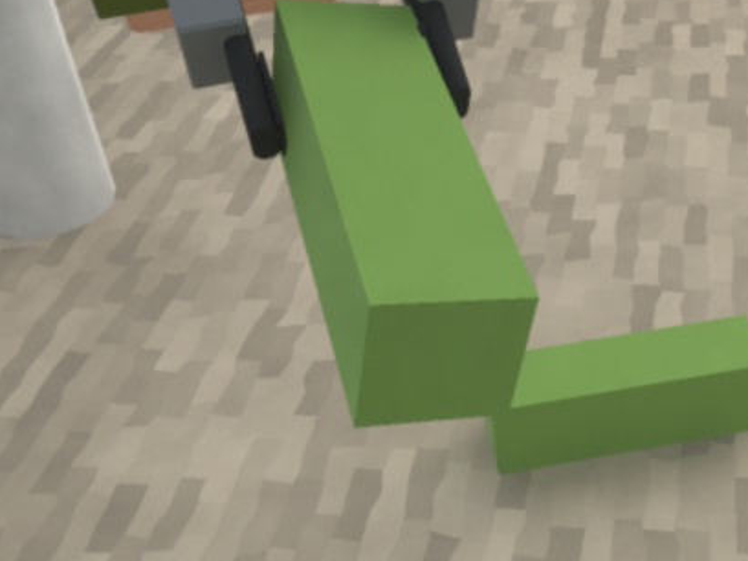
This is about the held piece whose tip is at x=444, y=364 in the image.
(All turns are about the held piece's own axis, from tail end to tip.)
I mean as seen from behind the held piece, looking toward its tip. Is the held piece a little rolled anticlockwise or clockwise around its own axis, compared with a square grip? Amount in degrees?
13° anticlockwise

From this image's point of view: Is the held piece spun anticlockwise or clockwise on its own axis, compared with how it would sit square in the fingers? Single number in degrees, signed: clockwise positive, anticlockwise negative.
13

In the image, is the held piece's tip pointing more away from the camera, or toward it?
toward

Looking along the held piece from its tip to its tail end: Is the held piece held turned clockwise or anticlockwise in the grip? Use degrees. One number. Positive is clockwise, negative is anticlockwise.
13
